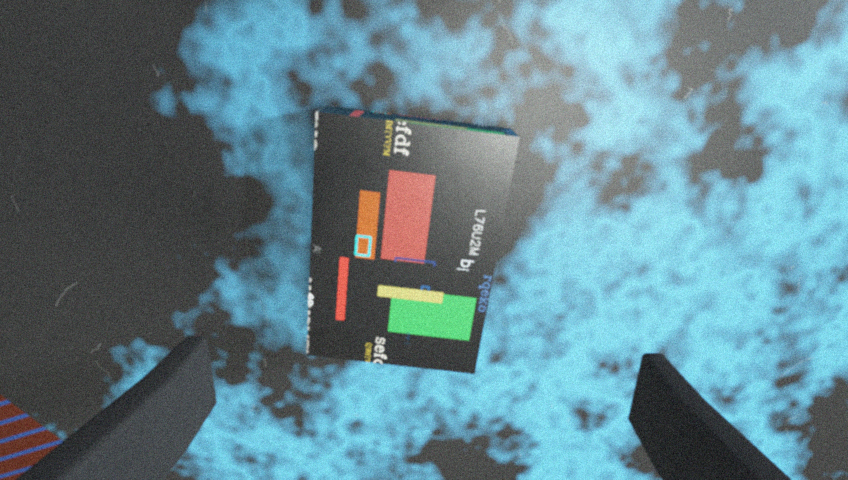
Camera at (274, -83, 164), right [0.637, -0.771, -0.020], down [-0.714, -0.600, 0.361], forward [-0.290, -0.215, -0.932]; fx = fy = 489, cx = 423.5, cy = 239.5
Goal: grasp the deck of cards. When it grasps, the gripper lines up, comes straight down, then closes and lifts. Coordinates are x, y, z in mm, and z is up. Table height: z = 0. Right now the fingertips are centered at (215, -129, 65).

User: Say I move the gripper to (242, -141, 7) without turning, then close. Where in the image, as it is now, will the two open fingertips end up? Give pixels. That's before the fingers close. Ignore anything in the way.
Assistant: (355, 238) and (656, 249)

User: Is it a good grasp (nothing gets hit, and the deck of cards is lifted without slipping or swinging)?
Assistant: No.
